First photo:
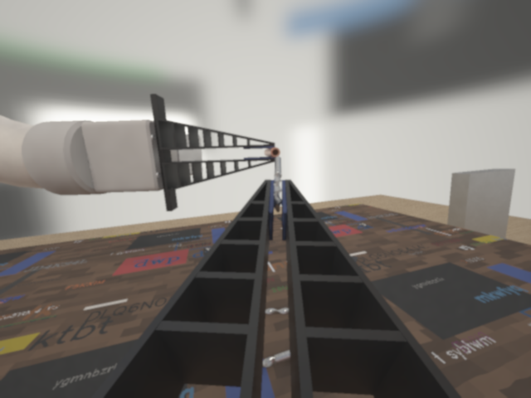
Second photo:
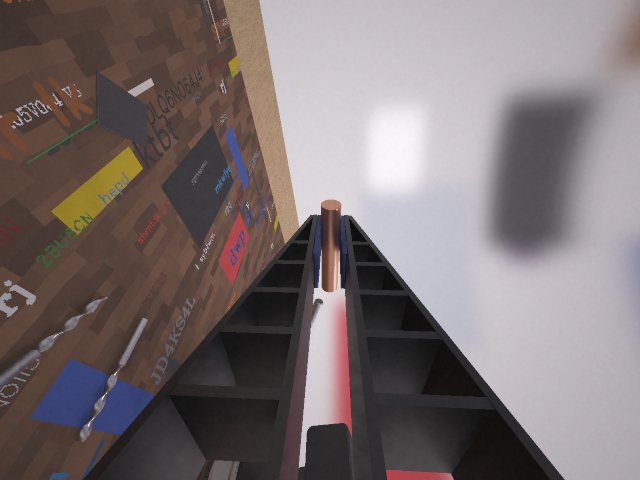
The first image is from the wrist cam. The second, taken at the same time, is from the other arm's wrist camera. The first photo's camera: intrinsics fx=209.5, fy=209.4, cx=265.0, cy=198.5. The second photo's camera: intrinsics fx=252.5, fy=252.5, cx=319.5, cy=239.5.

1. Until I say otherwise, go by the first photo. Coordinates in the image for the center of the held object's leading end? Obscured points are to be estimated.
(278, 159)
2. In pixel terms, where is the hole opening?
(275, 152)
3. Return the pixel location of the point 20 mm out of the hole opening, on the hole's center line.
(279, 152)
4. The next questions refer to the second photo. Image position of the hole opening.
(329, 286)
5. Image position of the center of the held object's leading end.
(319, 301)
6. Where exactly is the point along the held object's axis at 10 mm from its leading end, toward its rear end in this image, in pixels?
(314, 314)
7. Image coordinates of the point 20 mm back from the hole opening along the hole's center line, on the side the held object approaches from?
(329, 310)
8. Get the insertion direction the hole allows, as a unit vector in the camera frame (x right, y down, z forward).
[-0.01, -0.79, -0.62]
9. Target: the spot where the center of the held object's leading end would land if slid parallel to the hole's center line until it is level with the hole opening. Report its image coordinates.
(319, 286)
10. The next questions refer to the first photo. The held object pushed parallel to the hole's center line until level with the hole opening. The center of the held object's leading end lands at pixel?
(275, 158)
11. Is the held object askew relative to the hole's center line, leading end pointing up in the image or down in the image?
up
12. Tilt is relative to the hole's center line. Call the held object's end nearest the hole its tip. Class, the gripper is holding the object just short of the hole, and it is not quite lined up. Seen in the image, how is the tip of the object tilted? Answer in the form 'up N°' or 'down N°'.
up 18°
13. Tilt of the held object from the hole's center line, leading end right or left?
right
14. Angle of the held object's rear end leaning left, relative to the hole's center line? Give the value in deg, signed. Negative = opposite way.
10
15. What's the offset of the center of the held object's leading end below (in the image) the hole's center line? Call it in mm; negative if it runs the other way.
5
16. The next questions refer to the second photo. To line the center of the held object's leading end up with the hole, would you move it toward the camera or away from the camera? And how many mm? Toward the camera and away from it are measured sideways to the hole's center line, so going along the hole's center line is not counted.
0 mm
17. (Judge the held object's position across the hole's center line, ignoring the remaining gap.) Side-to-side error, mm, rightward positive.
-5 mm
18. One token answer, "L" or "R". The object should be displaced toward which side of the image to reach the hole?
R
